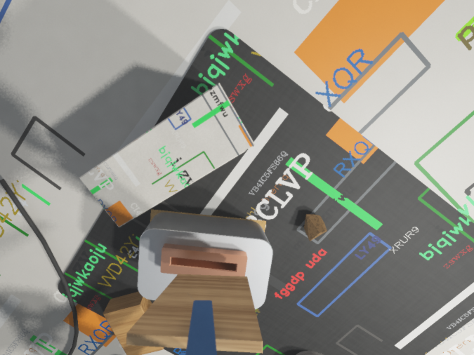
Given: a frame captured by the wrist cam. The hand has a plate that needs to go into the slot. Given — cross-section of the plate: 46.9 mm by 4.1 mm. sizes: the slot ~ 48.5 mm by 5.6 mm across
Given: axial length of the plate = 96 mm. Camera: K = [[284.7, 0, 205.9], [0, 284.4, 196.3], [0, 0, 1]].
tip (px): (212, 278)
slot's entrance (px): (203, 264)
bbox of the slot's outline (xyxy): [170, 257, 236, 271]
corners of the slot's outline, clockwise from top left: (171, 257), (236, 264), (235, 271), (170, 264)
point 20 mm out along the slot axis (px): (202, 278)
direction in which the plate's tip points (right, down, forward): [0.09, 0.05, 0.99]
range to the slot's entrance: 21.6 cm
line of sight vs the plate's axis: 13°
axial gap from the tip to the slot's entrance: 18 mm
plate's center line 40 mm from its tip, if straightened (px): (212, 315)
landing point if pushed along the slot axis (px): (212, 266)

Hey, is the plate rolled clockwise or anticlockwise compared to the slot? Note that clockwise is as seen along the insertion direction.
anticlockwise

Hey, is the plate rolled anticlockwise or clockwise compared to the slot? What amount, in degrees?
anticlockwise, 6°

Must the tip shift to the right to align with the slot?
no

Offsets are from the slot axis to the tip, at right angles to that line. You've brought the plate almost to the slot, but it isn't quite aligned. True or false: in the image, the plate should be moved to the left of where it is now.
True

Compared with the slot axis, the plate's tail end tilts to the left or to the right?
left

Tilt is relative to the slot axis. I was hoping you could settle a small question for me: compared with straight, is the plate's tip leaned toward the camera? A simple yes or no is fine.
No
